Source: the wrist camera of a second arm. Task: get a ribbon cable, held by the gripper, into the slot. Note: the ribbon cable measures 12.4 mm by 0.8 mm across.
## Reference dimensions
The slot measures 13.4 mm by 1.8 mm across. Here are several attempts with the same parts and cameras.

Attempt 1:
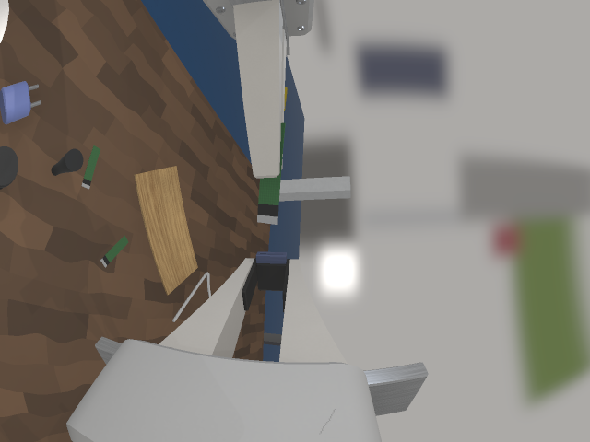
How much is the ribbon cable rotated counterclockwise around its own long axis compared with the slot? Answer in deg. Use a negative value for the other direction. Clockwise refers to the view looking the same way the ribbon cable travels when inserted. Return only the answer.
-23

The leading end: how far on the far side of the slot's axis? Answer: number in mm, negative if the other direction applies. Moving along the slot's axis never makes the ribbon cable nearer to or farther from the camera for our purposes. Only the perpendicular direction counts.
-4.5

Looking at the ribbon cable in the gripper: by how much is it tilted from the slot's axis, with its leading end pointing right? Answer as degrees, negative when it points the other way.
-5

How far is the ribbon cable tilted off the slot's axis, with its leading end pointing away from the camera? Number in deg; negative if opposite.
-8

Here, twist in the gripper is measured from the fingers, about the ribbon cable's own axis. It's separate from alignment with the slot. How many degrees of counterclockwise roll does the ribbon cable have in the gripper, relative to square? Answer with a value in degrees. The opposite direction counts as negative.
-24

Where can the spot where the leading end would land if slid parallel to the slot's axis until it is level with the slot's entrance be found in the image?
[268, 256]

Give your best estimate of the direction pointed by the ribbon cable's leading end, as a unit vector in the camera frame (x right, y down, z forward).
[-0.07, 0.99, 0.09]

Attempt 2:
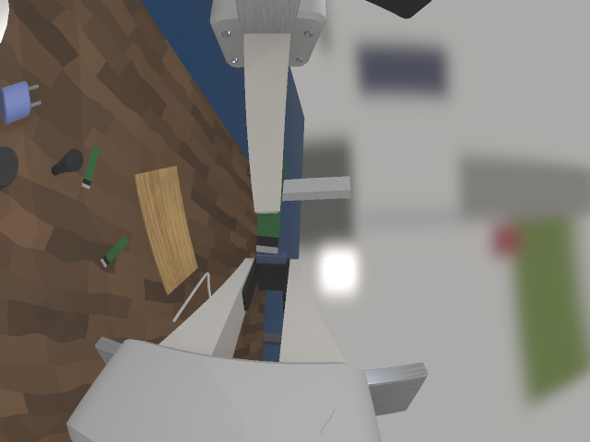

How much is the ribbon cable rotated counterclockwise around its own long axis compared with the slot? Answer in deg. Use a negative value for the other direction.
0

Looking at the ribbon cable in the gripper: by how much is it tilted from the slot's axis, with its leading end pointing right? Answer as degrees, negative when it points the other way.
-5

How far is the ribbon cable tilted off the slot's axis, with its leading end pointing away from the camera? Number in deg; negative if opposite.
5

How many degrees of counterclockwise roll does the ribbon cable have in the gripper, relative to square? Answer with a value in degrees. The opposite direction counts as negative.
-8

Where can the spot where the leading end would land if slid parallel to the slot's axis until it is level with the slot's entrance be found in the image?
[266, 253]

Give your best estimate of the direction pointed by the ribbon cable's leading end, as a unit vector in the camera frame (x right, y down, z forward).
[-0.11, 0.95, 0.30]

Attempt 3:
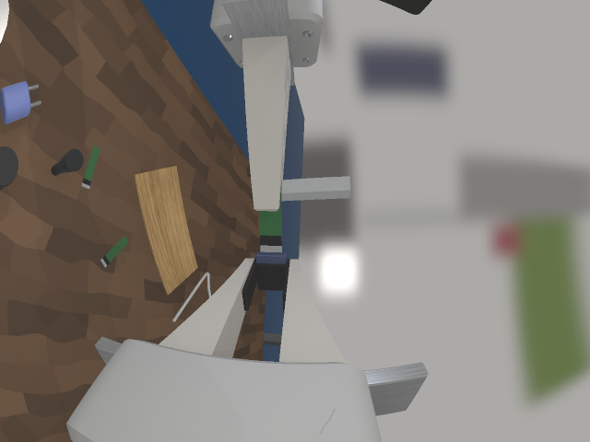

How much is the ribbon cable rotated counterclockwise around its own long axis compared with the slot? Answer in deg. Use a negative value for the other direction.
0

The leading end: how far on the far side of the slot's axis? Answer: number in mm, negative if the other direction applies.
0.0

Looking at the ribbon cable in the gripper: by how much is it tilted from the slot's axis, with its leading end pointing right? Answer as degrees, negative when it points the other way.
0

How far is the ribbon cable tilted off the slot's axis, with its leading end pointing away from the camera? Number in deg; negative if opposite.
0

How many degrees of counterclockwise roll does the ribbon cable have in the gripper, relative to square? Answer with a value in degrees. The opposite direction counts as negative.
0

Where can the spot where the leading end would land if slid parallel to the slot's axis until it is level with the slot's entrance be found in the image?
[271, 253]

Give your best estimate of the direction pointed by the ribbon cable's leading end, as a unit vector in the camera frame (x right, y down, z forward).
[-0.01, 0.97, 0.23]

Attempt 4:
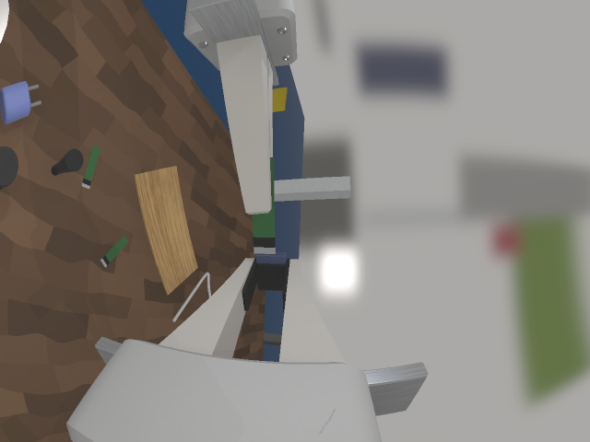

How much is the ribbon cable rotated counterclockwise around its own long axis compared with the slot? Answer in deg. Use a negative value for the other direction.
0

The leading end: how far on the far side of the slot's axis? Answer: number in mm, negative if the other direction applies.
0.0

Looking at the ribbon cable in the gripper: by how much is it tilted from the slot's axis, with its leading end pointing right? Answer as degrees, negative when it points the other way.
0

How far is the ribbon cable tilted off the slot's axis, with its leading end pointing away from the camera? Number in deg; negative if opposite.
2

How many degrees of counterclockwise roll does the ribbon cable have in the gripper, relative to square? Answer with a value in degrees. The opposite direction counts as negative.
0

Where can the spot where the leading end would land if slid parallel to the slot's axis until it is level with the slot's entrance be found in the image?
[264, 253]

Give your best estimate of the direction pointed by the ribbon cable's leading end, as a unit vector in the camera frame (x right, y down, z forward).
[-0.01, 0.96, 0.27]

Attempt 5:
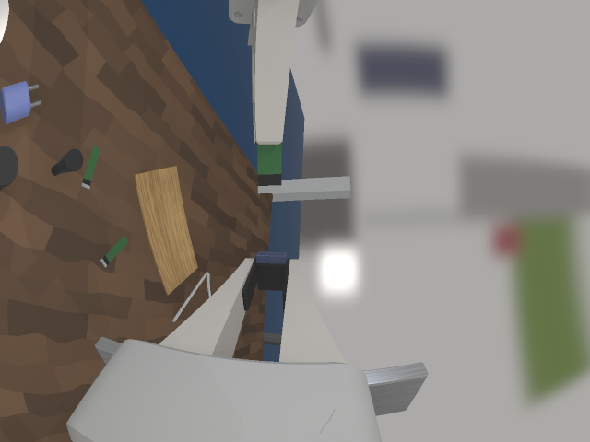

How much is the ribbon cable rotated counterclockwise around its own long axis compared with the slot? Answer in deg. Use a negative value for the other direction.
15

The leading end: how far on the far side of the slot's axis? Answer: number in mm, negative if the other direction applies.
-2.6

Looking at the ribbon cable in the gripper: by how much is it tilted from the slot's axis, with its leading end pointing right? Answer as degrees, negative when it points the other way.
0

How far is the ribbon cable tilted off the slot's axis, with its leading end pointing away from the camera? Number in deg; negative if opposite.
0

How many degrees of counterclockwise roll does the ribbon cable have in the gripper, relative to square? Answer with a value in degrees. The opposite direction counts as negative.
0

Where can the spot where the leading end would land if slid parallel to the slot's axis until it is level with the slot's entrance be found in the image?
[271, 255]

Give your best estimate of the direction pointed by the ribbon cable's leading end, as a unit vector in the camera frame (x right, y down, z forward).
[-0.01, 0.97, 0.23]

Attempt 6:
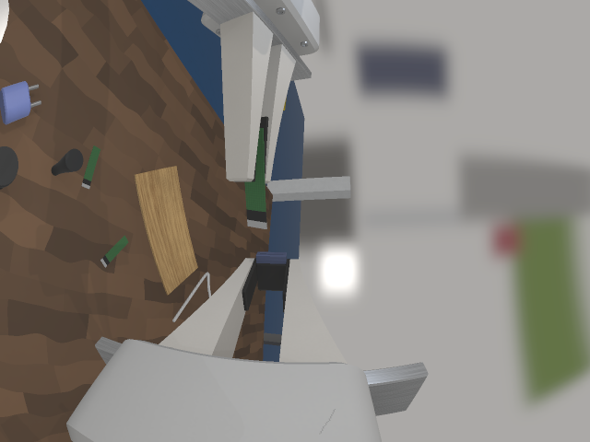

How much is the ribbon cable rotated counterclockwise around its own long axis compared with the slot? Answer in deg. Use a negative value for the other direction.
-22

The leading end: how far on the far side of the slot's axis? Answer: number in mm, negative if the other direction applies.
1.3

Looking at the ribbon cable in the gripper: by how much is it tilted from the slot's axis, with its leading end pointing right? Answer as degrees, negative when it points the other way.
2

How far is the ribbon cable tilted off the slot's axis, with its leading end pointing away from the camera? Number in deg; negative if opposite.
6

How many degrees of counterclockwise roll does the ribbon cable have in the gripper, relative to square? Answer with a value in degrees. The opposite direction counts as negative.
1

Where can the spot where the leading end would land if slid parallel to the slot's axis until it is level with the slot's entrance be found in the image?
[258, 253]

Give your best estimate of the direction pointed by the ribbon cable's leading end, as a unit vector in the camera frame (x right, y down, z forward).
[0.00, 0.94, 0.34]

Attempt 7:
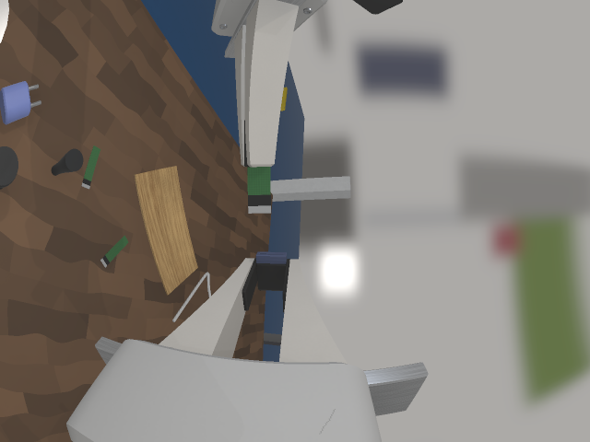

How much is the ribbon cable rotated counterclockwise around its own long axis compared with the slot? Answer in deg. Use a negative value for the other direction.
9

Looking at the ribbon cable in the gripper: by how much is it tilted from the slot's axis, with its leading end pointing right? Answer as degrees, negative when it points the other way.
0

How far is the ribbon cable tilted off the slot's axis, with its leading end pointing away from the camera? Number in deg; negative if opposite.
0

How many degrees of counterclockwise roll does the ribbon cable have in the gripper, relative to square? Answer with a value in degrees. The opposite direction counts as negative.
-19

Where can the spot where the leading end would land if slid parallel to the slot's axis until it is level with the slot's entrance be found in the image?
[261, 253]

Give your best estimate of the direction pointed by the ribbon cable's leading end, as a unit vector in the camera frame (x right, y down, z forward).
[-0.01, 0.97, 0.23]

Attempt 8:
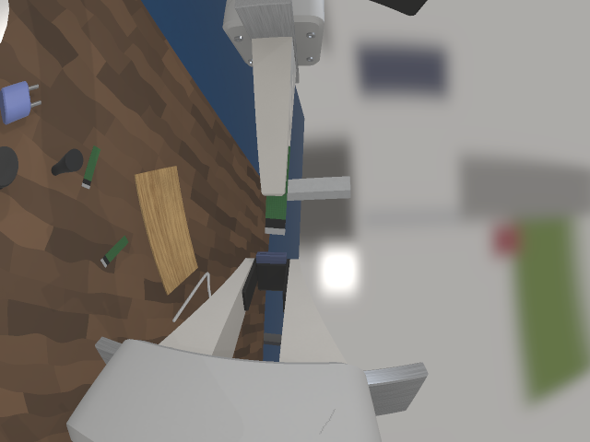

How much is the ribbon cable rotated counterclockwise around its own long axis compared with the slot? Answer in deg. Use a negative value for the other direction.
-1

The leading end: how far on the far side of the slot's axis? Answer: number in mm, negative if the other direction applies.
14.1

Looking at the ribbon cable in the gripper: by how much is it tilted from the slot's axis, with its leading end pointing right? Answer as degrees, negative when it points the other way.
-3

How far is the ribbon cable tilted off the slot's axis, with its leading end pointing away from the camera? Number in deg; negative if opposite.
3

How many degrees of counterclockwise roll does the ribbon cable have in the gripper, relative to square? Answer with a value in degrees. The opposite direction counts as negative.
0

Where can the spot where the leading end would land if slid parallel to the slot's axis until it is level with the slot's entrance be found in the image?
[275, 245]

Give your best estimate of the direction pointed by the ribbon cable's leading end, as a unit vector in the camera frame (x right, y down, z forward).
[-0.08, 0.96, 0.28]
